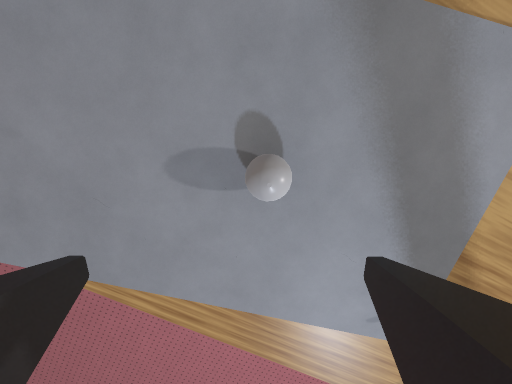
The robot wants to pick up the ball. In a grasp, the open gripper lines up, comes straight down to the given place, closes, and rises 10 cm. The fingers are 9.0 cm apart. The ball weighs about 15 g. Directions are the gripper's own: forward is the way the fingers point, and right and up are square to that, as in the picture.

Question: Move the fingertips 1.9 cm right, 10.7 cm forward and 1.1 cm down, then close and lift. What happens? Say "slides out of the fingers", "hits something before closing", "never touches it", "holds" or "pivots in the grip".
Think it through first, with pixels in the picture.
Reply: Open fingertips: [205, 189] and [334, 189]
Their height above the table: 3.9 cm
Way in: clear.
Between the pads: nothing. They close 0.3 cm short of it.
Answer: never touches it
